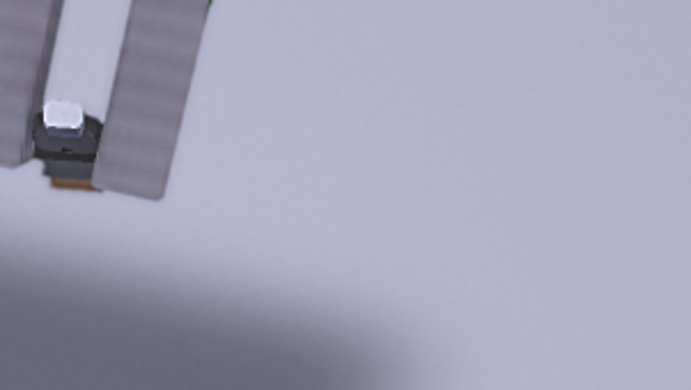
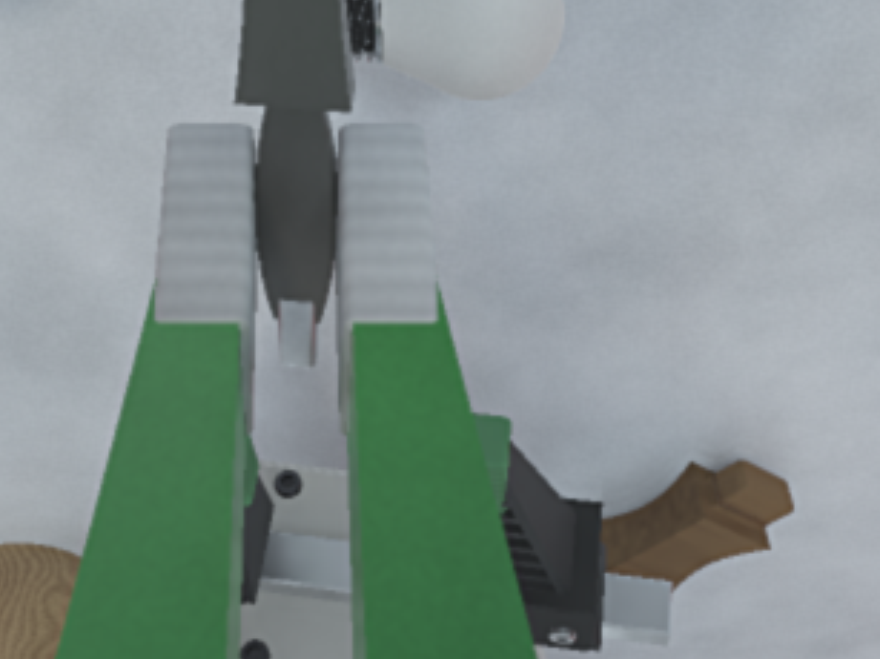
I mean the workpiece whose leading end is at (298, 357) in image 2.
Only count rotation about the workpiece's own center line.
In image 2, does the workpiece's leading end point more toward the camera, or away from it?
Away
